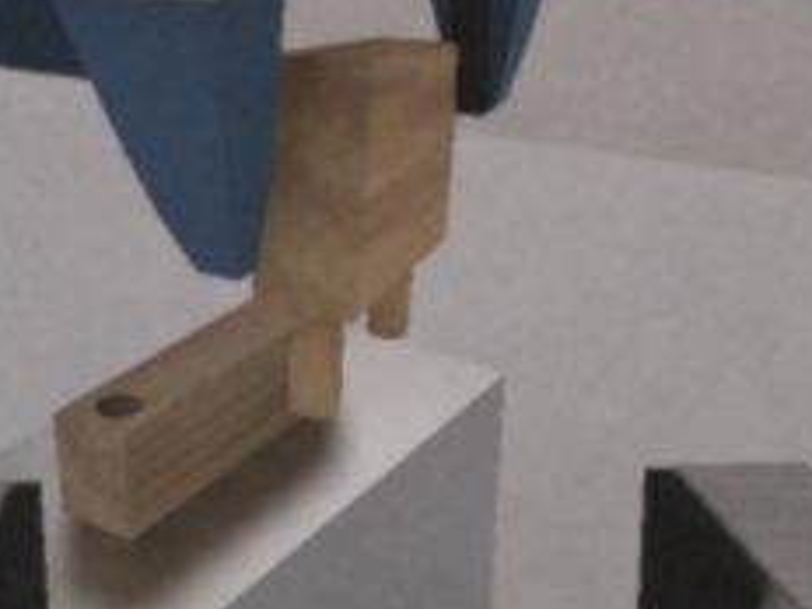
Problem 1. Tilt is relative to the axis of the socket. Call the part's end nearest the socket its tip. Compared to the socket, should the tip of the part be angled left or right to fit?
Right.
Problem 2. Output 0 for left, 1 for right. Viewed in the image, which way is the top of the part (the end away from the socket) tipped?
1
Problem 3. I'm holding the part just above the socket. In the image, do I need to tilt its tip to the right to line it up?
Yes
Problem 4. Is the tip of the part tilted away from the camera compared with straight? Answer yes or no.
no
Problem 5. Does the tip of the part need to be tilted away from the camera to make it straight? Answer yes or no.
yes
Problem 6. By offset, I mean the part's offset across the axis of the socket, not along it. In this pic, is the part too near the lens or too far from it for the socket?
Too near
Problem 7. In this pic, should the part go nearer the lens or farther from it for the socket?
Farther
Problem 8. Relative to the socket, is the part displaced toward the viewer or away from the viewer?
Toward the viewer
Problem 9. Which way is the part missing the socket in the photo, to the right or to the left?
It's missing it to the right.
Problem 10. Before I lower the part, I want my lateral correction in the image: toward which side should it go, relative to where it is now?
The left.
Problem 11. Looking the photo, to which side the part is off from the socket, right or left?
Right
